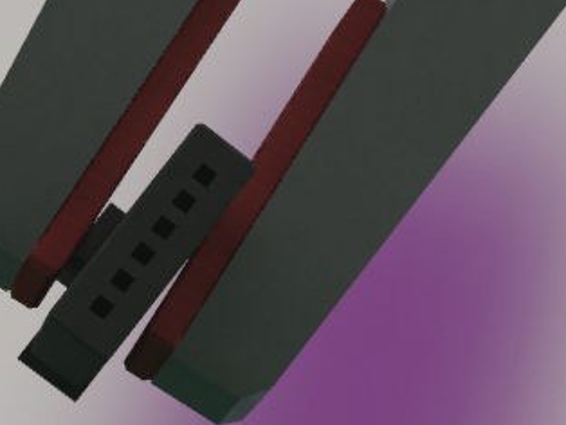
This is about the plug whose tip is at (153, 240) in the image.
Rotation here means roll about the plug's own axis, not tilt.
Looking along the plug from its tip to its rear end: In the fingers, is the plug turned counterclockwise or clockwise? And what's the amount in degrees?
clockwise, 5°
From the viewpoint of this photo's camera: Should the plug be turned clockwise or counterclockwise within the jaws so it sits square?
counterclockwise
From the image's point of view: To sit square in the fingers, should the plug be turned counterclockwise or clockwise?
counterclockwise
